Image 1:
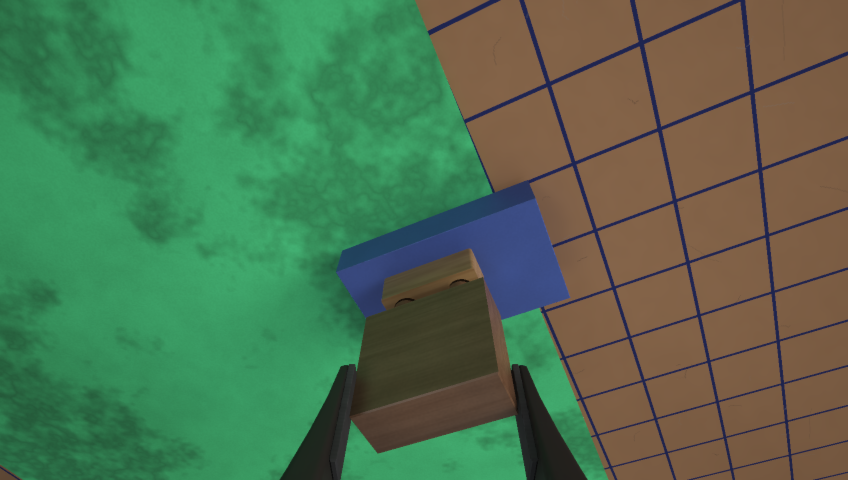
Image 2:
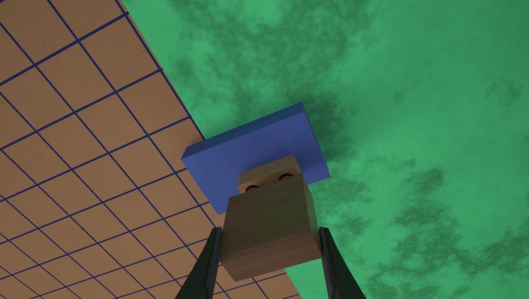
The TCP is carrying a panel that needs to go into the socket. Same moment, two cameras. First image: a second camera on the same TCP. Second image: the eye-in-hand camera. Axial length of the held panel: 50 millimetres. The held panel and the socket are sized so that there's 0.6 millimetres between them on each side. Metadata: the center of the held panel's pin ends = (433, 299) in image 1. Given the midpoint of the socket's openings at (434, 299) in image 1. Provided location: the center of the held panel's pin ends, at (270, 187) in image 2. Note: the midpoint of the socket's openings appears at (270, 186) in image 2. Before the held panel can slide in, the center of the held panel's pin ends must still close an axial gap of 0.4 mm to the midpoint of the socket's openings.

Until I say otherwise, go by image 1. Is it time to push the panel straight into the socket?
Yes. It's lined up and straight, so push it straight in.

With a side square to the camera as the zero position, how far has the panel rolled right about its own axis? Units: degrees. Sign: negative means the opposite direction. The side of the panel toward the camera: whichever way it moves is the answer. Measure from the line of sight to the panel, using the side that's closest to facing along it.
-23

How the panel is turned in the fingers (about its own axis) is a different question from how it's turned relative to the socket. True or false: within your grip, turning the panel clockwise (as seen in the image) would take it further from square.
False

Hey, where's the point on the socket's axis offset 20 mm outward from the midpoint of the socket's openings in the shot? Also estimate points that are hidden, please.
(434, 338)

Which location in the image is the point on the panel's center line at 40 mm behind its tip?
(433, 387)

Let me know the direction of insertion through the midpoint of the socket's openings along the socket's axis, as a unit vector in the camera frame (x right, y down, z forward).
[-0.01, -0.52, 0.85]

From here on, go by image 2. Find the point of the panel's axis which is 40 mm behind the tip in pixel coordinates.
(270, 240)

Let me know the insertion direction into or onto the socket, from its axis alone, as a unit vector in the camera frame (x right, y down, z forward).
[0.01, -0.50, 0.87]

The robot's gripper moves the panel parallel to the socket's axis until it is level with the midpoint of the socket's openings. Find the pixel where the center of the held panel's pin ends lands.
(270, 186)

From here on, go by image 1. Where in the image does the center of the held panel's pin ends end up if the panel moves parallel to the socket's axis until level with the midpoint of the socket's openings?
(433, 298)
